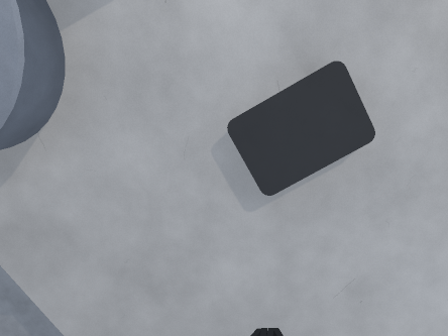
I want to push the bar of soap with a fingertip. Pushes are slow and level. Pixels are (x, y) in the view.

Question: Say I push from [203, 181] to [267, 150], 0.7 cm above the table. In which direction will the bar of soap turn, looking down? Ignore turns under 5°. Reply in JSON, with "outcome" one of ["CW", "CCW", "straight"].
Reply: {"outcome": "straight"}

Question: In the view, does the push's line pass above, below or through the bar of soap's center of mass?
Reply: Through it

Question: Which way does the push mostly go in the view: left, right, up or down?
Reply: right
